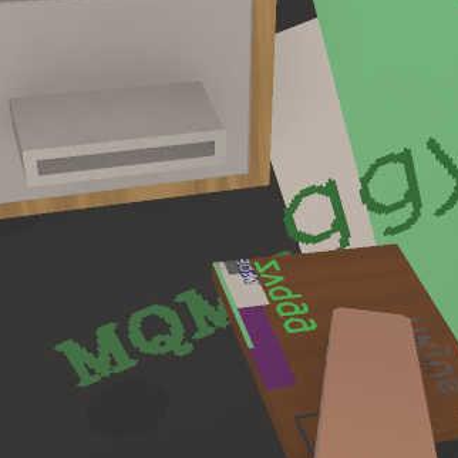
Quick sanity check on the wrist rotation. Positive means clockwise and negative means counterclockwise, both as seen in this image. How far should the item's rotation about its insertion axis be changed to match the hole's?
-3°
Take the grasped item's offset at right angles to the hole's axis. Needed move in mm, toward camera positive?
3.9 mm
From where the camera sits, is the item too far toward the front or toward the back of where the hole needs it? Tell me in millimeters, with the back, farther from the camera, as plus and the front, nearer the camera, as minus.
+3.9 mm
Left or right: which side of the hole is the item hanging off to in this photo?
right
